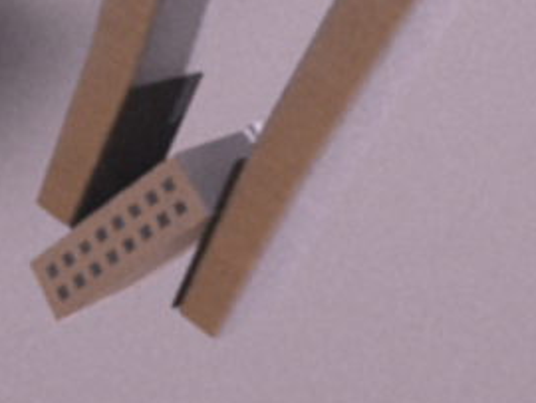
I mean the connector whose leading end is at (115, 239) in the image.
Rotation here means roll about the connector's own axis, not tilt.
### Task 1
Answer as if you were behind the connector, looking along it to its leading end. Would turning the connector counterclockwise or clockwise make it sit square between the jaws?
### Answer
clockwise

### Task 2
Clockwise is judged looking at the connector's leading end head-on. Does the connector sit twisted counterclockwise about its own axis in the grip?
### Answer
no

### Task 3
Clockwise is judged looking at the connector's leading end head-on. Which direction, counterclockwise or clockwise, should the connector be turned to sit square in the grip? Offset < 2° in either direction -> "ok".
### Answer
counterclockwise

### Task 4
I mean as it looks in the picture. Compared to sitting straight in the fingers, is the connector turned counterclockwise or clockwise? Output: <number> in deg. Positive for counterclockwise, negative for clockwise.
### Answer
-28.8
